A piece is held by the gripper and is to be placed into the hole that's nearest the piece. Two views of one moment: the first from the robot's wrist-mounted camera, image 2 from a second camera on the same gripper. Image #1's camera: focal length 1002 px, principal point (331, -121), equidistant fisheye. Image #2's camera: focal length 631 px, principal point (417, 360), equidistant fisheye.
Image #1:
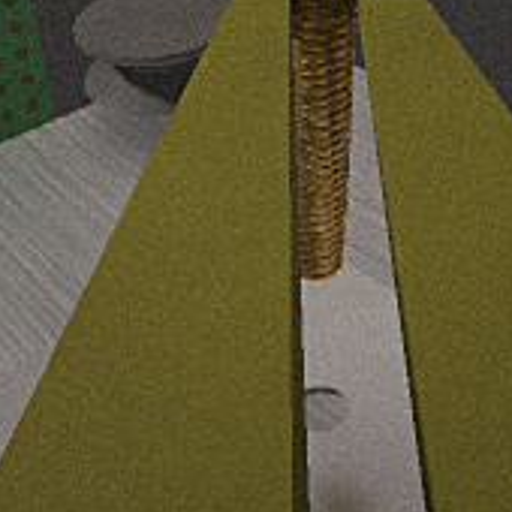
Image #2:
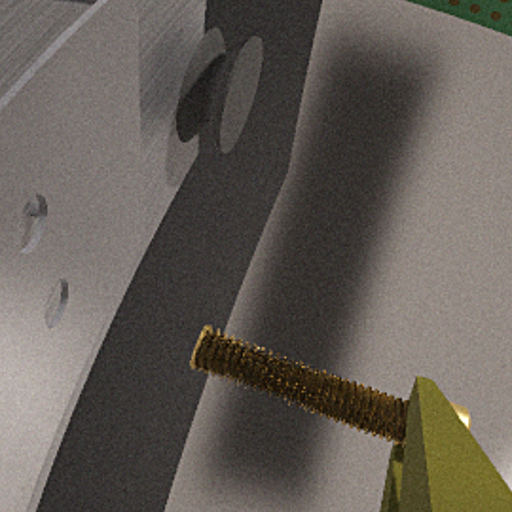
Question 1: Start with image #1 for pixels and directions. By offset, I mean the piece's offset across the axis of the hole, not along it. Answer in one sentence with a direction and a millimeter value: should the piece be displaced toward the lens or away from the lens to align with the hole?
It should be displaced 3.1 mm toward the lens.
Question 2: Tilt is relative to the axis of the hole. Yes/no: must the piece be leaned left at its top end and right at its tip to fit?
yes
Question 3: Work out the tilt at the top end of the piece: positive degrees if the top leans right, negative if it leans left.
+5.7°
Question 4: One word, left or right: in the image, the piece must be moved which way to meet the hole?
left
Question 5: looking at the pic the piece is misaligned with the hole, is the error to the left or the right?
to the right
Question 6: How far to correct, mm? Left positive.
1.7 mm
